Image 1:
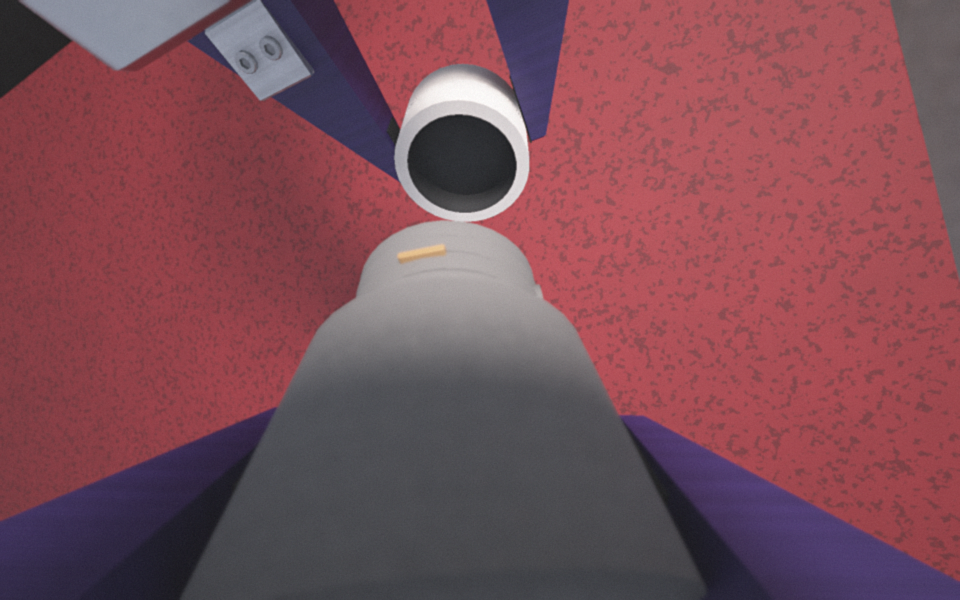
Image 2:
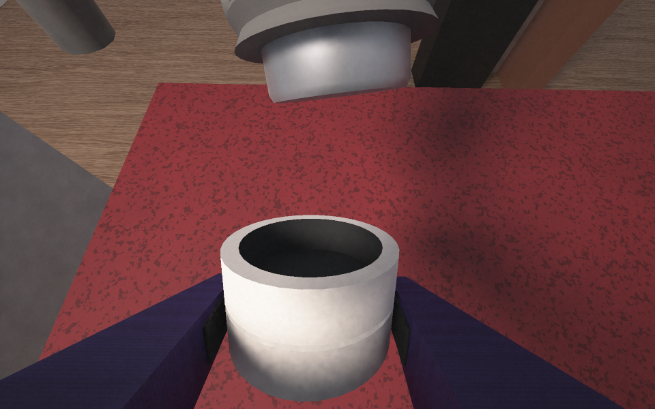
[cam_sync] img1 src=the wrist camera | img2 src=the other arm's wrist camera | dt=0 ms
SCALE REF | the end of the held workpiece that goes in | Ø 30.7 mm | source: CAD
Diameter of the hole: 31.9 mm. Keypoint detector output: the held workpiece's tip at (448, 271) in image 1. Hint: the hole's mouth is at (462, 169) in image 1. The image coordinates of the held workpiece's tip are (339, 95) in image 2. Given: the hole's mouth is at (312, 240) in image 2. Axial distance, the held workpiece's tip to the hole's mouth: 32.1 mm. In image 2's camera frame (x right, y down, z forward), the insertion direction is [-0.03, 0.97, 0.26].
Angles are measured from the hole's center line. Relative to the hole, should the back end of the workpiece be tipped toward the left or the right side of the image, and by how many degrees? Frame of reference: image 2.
Toward the right side, 8 degrees
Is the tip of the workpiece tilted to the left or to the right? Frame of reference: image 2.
The tip is tilted to the right.
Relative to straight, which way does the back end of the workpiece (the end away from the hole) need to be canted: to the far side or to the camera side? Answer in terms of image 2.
Far side
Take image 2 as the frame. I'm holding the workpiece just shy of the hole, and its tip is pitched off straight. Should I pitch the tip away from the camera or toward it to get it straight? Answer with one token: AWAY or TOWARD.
TOWARD
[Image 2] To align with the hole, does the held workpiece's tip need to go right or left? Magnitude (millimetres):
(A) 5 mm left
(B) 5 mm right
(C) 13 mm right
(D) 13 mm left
A
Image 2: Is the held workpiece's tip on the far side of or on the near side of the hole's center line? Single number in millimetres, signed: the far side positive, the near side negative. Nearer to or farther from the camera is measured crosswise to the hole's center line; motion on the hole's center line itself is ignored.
+7
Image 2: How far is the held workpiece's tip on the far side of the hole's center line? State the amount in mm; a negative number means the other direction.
+7
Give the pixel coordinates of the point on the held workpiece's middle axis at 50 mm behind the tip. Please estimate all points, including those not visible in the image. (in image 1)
(450, 466)
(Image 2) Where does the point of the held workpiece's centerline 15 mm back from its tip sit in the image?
(331, 15)
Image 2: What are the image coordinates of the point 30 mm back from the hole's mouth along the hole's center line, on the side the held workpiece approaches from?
(313, 100)
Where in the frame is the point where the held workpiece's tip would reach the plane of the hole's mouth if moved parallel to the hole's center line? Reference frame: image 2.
(334, 229)
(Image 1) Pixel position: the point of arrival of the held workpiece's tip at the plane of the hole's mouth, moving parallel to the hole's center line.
(456, 194)
